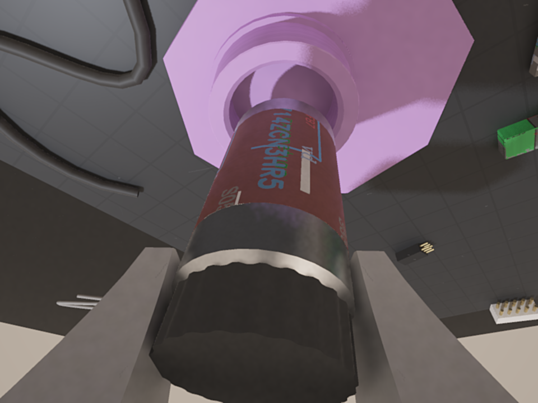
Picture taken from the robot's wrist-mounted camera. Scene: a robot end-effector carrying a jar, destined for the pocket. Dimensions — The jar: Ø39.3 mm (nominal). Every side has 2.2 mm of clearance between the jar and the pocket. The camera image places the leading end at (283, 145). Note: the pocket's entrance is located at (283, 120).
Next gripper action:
Tilt the jar's rear end 5.1 degrees right and 9.2 degrees to the far side, pivoting on its leading end. Move the jar 5 mm to the near side. Then push it straight in.
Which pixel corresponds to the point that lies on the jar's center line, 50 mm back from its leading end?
(270, 240)
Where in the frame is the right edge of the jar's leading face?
(328, 144)
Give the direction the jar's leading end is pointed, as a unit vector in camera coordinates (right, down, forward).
[0.11, -0.65, 0.75]
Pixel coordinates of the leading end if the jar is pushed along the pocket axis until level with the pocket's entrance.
(283, 131)
